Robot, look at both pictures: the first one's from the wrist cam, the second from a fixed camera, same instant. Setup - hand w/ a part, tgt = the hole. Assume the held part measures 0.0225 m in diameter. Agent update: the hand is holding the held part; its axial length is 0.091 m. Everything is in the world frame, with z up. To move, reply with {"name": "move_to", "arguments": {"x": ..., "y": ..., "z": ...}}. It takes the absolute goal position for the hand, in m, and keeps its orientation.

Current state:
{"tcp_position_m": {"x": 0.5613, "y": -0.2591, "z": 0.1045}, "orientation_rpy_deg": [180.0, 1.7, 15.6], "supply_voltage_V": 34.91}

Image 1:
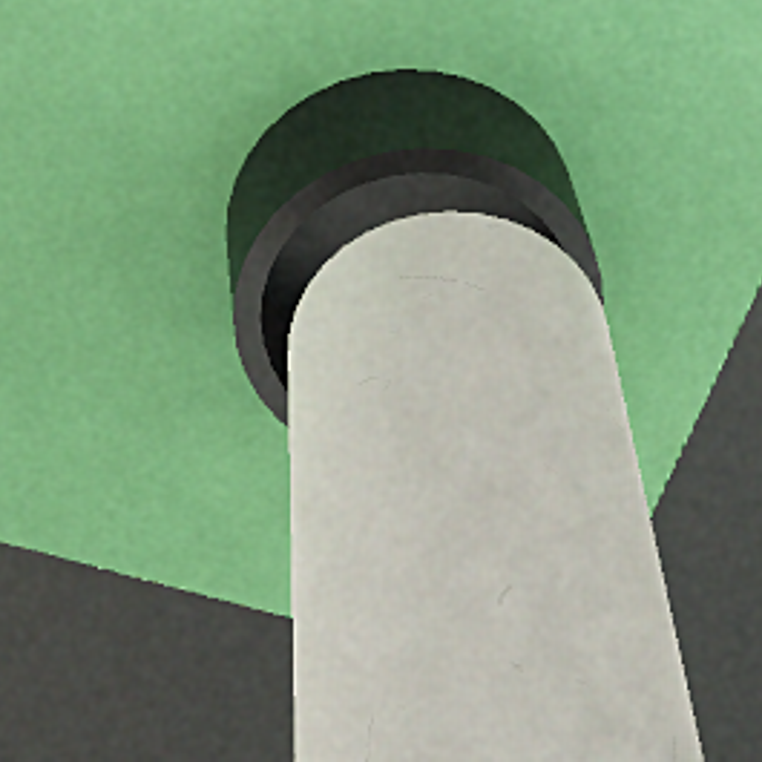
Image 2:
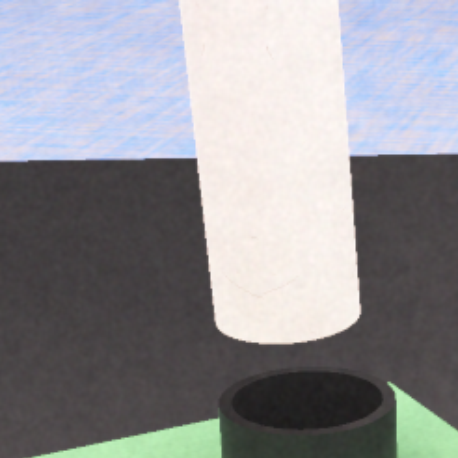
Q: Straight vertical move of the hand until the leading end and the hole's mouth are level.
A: {"name": "move_to", "arguments": {"x": 0.5613, "y": -0.2591, "z": 0.0917}}
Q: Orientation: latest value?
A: [180.0, 1.7, 15.6]
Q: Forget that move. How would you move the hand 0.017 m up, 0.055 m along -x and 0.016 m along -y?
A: {"name": "move_to", "arguments": {"x": 0.5063, "y": -0.2751, "z": 0.1215}}
